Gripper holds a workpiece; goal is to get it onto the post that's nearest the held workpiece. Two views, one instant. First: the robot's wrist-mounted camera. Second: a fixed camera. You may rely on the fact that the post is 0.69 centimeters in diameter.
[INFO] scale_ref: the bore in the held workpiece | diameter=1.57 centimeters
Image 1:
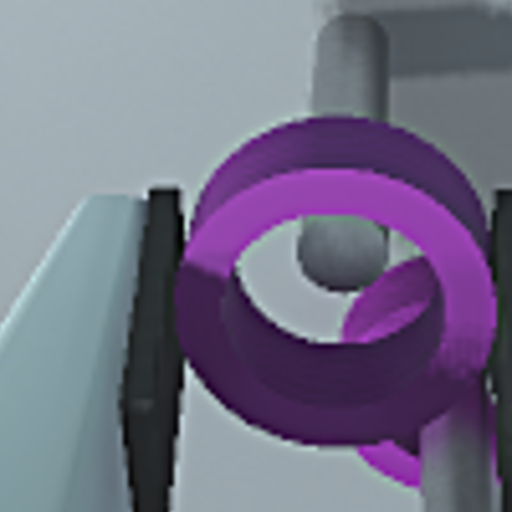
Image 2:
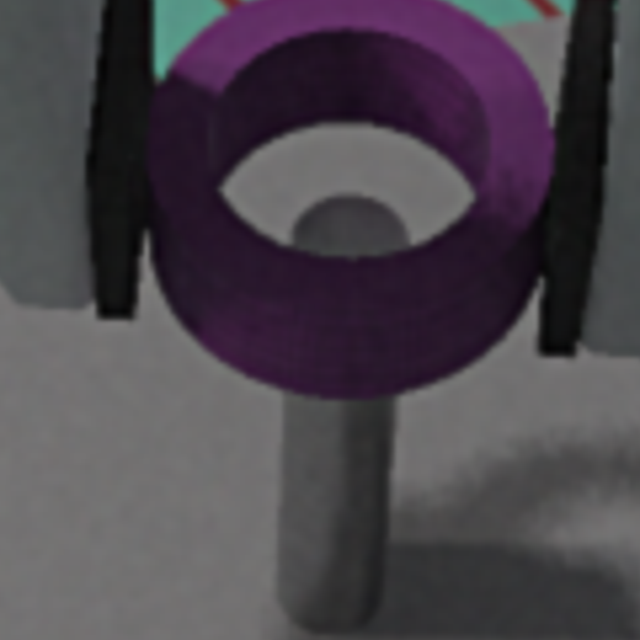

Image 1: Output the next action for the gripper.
It's lined up and straight, so guide it straight on.
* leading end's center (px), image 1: (339, 253)
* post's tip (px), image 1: (343, 253)
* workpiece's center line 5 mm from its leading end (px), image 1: (337, 285)
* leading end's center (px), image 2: (346, 235)
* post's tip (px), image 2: (349, 244)
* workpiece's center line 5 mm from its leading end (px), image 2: (348, 184)
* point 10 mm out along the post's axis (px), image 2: (355, 145)
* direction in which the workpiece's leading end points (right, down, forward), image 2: [-0.01, 0.61, 0.80]
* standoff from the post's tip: 0 mm
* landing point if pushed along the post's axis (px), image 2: (346, 240)
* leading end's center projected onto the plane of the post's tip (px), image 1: (340, 250)
